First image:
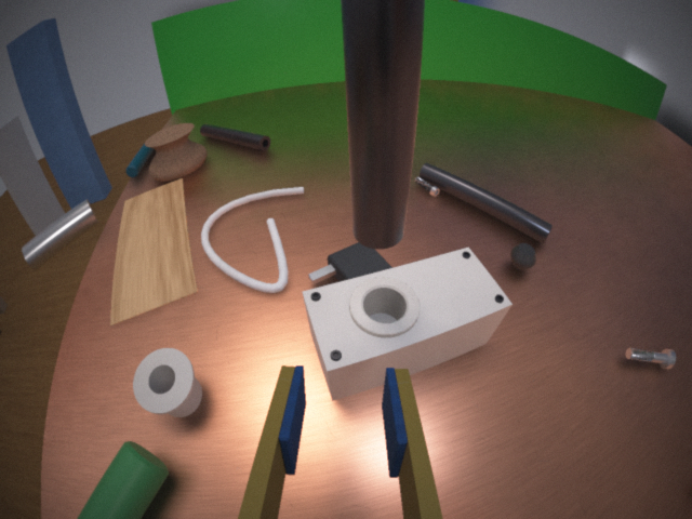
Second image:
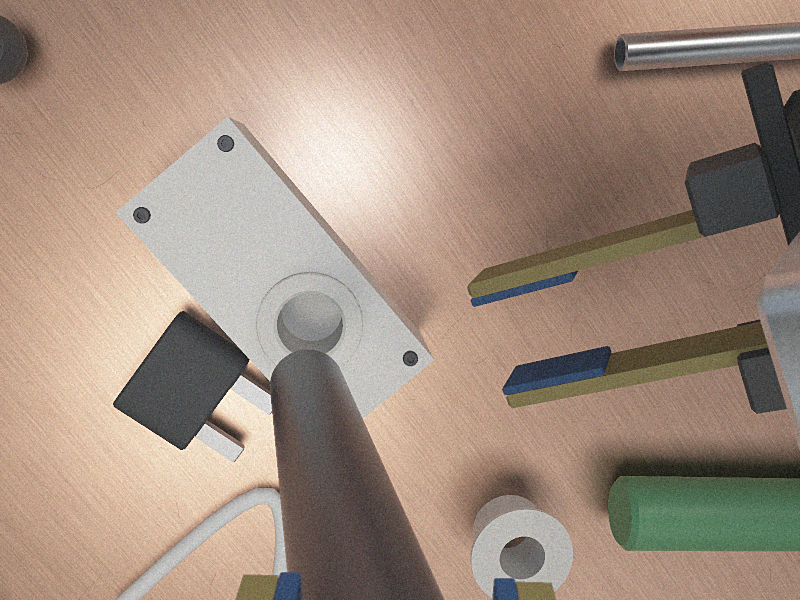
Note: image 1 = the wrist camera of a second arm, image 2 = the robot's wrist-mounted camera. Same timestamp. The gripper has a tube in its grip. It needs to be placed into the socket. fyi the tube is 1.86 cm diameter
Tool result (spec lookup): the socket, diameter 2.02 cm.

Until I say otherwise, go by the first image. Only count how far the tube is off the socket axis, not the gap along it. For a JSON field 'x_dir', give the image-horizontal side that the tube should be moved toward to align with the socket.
right
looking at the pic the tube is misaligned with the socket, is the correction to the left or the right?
to the right
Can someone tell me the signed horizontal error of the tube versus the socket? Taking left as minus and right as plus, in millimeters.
-6 mm
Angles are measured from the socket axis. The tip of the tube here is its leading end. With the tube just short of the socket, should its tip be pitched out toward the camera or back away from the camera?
Out toward the camera
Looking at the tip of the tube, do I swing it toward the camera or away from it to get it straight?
Toward
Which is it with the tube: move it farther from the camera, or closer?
Move it closer to the camera, 1 mm.
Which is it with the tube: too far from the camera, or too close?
Too far from the camera, 1 mm.
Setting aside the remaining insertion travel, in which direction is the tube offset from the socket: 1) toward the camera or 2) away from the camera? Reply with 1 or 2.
2
